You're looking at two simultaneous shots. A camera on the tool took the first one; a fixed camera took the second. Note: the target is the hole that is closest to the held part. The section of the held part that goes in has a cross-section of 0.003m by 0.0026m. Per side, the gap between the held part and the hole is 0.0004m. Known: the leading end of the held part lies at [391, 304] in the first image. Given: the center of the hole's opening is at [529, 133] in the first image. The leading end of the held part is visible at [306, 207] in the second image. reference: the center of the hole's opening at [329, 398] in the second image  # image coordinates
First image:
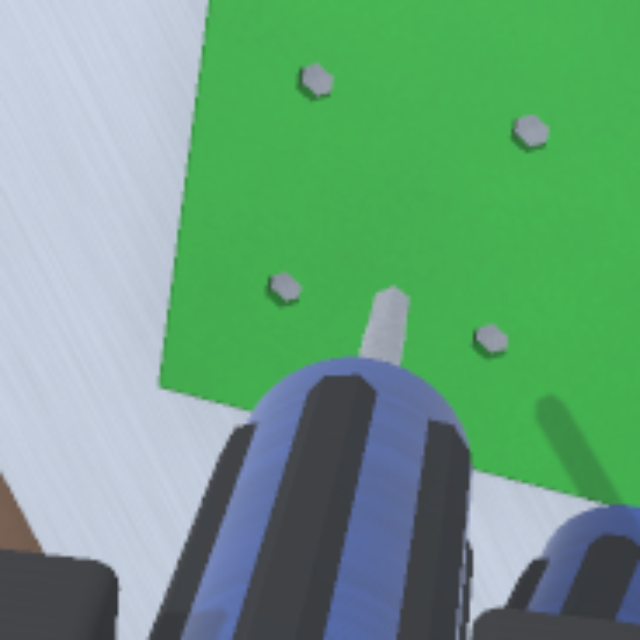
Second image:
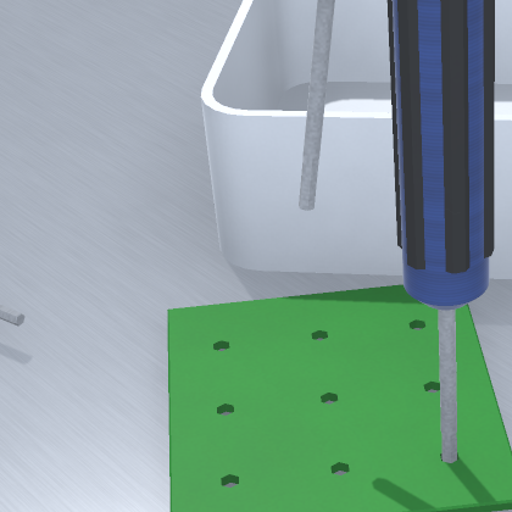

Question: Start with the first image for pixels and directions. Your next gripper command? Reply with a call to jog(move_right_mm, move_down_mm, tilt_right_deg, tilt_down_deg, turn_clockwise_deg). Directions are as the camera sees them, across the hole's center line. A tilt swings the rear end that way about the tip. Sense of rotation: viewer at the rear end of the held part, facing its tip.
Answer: jog(1.4, 0.2, -11, 8, 4)
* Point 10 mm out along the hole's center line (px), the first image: [505, 168]
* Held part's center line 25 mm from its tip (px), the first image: [372, 391]
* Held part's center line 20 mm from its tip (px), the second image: [316, 101]
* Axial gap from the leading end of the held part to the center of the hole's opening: 44 mm
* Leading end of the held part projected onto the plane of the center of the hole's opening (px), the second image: [322, 399]
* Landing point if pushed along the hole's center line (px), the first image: [514, 130]
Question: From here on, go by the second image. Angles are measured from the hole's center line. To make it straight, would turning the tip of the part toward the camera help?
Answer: No
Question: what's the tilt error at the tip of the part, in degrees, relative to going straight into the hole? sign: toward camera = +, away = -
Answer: +10°
